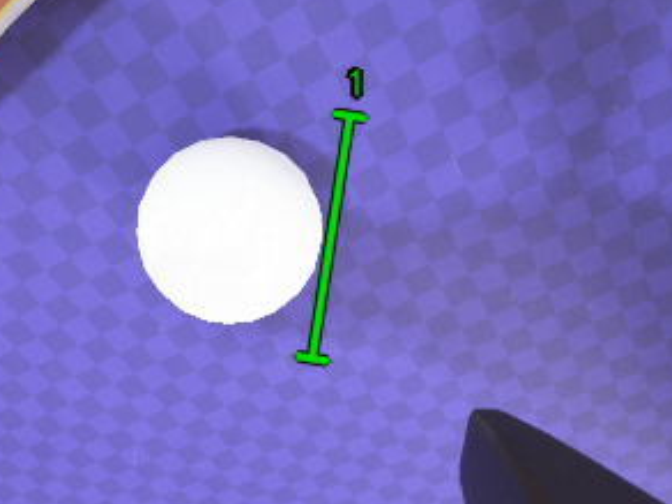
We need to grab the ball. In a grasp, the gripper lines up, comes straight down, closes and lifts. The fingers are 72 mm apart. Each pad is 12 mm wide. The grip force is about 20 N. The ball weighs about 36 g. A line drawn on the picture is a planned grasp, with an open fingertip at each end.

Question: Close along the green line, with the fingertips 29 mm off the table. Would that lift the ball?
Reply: No
